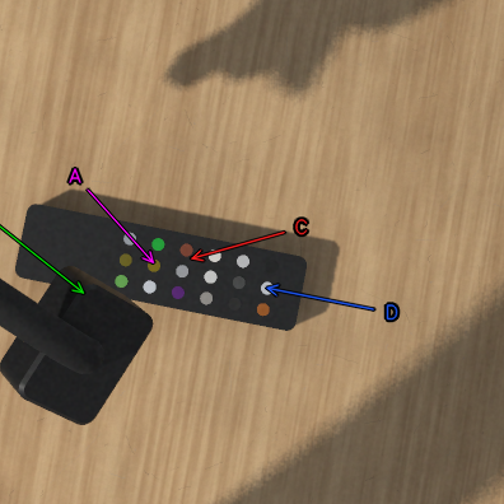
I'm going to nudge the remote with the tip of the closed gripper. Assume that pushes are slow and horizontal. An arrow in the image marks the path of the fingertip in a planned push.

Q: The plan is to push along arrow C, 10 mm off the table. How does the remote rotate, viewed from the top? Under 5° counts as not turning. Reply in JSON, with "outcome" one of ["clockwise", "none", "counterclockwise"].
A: {"outcome": "clockwise"}
